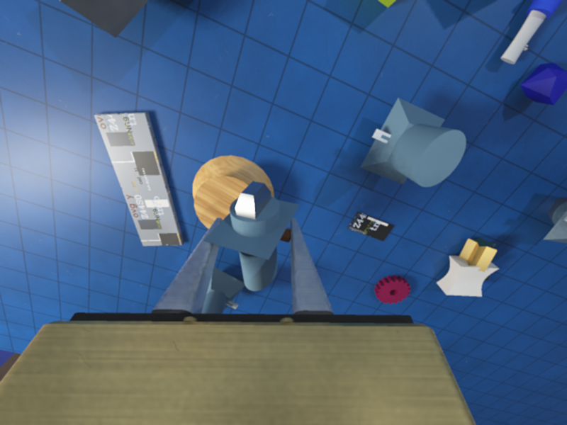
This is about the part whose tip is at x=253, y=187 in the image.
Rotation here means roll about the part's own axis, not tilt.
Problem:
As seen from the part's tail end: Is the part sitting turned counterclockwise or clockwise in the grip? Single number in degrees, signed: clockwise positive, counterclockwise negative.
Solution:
-20
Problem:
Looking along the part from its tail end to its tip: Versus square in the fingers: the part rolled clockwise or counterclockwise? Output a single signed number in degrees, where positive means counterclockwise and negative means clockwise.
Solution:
+20
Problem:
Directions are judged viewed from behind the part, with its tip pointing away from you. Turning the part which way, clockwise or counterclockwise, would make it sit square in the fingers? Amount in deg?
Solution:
Clockwise, 20 degrees
